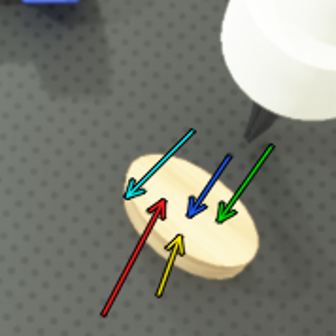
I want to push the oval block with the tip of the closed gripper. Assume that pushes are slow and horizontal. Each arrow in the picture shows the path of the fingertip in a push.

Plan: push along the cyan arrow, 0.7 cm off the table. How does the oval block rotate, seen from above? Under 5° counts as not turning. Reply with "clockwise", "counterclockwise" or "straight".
counterclockwise
